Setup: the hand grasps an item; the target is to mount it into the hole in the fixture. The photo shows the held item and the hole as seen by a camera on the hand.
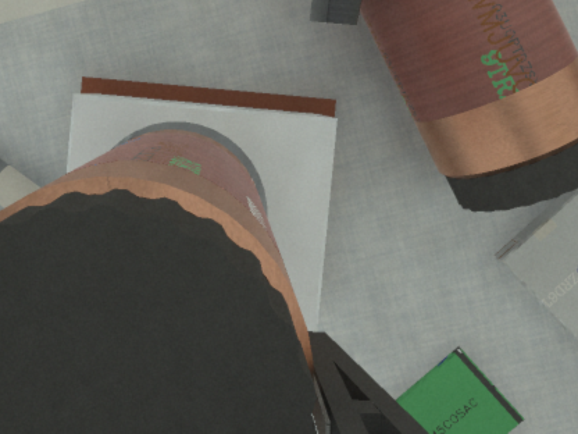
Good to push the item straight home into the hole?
Yes. It's lined up and straight, so push it straight in.
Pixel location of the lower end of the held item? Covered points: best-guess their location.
(172, 217)
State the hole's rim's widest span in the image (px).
182 px
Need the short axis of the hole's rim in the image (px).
178 px
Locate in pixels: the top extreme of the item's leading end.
(172, 135)
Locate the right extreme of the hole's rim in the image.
(267, 213)
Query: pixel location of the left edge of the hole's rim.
(86, 211)
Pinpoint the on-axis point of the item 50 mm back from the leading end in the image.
(156, 261)
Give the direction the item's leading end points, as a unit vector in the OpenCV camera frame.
[0.06, -0.02, 1.00]
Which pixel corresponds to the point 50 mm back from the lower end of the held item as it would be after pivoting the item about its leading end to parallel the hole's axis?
(156, 260)
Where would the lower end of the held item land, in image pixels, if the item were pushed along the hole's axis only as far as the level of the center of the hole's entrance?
(174, 212)
